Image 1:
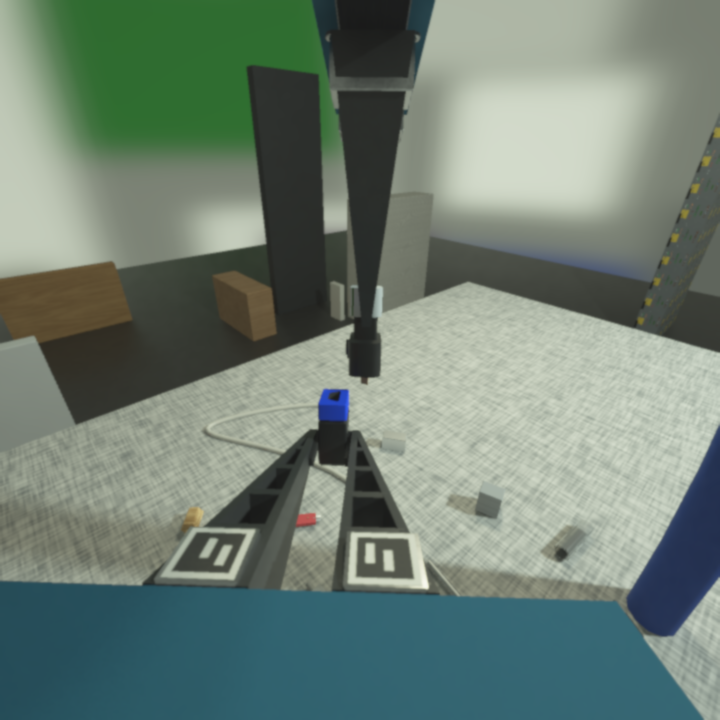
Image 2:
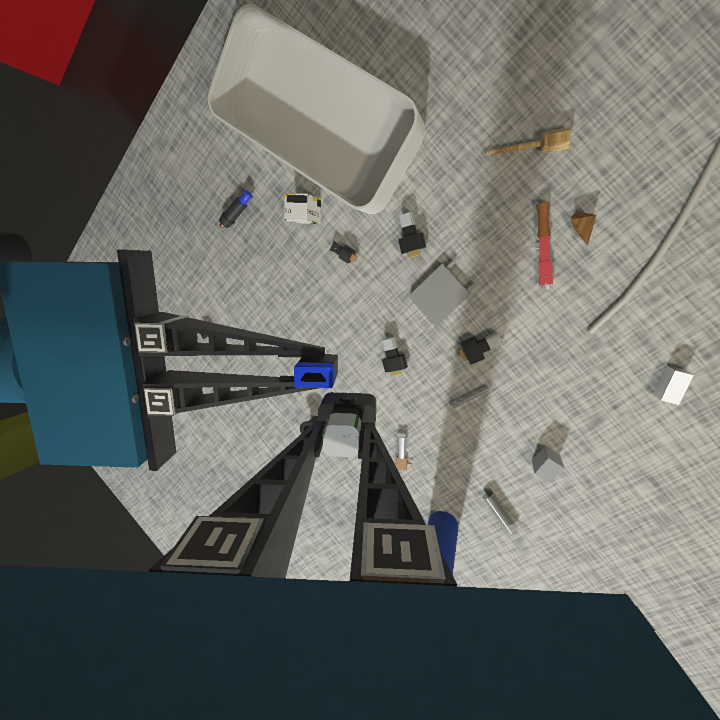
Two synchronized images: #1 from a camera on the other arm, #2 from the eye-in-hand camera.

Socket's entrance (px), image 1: (334, 395)
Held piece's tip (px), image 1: (364, 381)
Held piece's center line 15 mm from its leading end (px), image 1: (365, 352)
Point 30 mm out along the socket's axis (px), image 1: (334, 330)
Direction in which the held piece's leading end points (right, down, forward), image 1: [-0.02, 0.97, 0.26]
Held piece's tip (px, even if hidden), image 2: (350, 402)
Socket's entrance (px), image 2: (313, 377)
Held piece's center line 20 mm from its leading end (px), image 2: (347, 416)
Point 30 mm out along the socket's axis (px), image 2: (302, 396)
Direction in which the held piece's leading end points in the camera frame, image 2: [0.07, -0.26, 0.96]
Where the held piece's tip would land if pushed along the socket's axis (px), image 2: (351, 401)
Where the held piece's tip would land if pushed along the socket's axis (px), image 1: (364, 383)

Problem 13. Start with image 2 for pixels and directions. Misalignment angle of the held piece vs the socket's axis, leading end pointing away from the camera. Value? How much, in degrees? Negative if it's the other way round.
-1

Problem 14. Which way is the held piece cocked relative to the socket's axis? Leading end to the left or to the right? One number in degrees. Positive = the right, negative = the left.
+1

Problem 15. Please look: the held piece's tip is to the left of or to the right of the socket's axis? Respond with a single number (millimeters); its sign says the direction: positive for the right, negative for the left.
+23.9

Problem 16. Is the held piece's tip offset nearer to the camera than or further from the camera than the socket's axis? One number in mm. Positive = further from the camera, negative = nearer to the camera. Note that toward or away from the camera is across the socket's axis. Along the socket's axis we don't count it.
+6.0

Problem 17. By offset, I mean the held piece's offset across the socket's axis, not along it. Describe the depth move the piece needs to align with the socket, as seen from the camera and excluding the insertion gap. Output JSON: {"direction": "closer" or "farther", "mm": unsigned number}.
{"direction": "closer", "mm": 6.0}
